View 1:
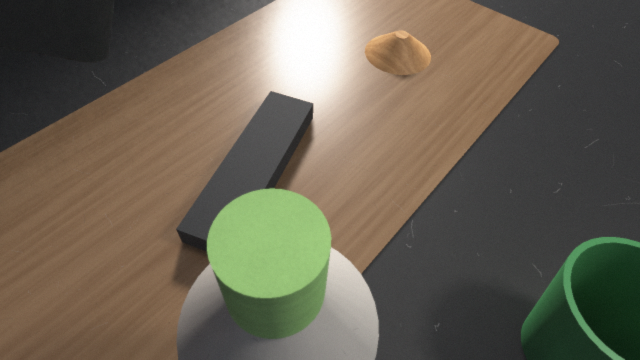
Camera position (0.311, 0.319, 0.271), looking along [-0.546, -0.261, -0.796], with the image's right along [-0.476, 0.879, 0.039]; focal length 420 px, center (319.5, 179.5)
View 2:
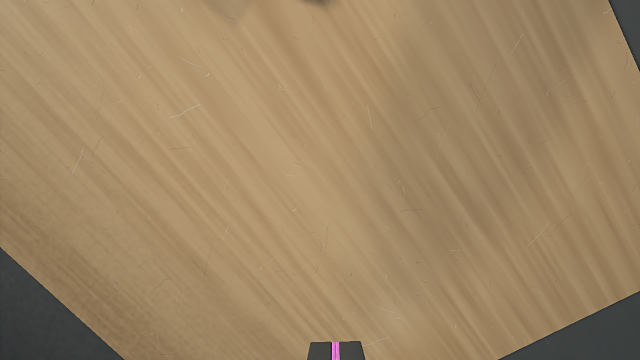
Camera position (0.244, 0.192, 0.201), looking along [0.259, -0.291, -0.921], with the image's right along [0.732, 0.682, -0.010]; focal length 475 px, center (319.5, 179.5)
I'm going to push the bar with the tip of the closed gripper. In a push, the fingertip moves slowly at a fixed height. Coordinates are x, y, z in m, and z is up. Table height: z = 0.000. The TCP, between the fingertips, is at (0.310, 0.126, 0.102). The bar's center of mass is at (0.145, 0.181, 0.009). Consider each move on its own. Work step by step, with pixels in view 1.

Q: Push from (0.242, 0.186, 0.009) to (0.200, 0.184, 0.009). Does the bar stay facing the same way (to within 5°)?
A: Center of mass: (254, 165)
Path: (178, 266) to (215, 218)
The line of the push goes through the center of mass.
That leaves almost no lever to turn it.
Answer: Yes

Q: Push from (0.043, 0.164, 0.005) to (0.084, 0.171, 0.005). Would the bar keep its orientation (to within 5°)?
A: Center of mass: (254, 165)
Path: (300, 89) to (283, 118)
The line of the push goes through the center of mass.
That leaves almost no lever to turn it.
Answer: Yes
